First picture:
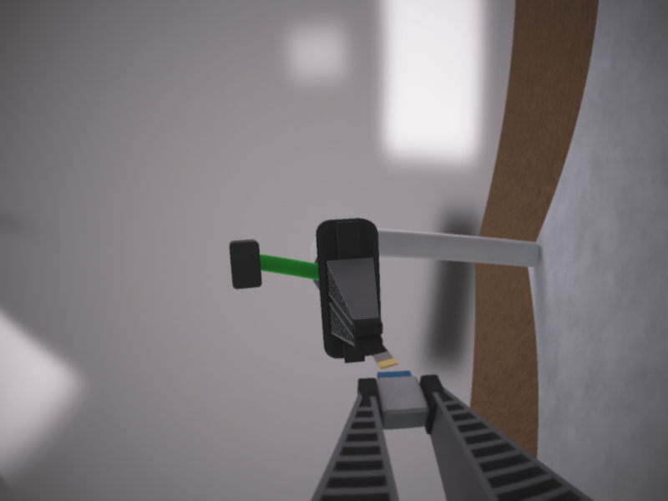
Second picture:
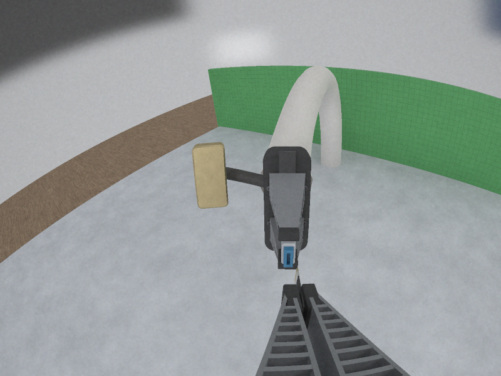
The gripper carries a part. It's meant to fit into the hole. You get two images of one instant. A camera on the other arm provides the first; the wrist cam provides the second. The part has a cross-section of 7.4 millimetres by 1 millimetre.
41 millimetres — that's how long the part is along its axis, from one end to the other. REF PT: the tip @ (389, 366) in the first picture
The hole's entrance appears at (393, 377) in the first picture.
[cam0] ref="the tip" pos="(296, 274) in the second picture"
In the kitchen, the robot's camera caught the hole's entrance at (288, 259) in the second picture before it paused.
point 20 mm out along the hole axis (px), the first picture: (385, 349)
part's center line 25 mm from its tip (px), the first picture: (368, 338)
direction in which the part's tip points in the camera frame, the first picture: [0.24, 0.22, -0.94]
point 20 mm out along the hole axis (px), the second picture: (288, 280)
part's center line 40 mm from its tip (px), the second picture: (302, 313)
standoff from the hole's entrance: 14 mm
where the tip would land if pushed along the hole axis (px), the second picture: (295, 260)
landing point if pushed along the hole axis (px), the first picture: (394, 385)
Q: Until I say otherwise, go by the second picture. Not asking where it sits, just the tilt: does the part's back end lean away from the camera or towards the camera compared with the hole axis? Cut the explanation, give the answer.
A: towards
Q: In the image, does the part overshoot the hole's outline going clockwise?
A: Yes.
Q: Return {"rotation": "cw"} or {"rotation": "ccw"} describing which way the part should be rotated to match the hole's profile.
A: {"rotation": "ccw"}
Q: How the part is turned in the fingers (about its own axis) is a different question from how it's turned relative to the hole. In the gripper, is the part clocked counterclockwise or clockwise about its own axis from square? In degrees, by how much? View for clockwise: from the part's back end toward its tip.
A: clockwise, 4°
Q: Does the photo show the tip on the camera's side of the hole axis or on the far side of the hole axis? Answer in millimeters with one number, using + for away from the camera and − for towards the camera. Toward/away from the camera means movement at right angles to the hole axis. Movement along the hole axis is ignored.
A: 1
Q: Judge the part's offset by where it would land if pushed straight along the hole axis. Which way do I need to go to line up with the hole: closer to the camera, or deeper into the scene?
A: Closer to the camera.
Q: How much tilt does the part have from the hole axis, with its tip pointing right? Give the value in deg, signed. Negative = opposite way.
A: -2
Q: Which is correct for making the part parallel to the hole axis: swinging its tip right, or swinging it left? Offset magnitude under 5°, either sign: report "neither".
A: neither
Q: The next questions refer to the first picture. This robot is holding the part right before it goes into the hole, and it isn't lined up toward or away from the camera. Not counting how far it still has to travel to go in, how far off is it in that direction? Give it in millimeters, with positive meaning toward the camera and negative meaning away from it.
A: -4 mm
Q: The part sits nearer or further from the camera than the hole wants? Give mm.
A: Further, 4 mm.
